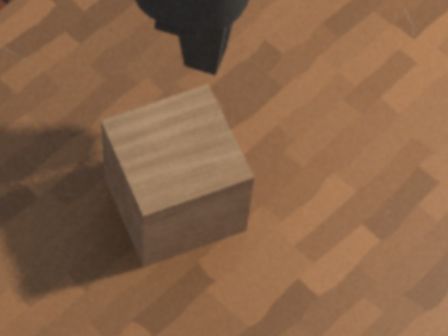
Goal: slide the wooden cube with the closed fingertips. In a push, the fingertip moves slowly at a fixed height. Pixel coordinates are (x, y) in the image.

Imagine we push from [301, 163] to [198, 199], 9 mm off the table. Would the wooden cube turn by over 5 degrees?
Yes.
